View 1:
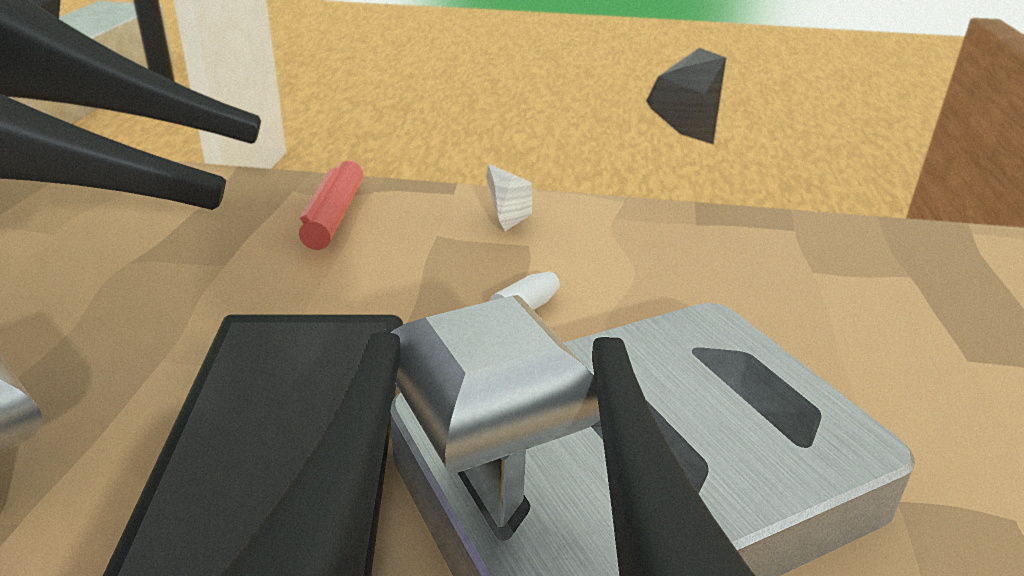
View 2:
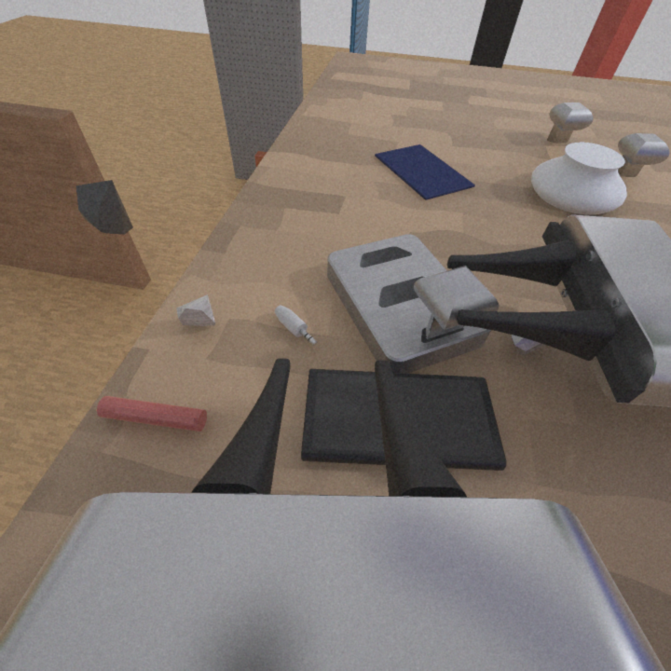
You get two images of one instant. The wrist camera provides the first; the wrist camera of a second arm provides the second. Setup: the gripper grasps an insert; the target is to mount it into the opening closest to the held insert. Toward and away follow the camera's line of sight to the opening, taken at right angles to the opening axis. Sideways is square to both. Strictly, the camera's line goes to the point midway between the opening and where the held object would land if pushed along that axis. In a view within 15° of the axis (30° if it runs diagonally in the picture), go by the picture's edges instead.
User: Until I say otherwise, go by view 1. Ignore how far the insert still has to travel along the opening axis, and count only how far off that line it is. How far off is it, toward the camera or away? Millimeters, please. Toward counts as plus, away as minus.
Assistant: +1 mm

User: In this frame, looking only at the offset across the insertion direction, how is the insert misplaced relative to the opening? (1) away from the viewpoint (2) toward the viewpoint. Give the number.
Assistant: 2
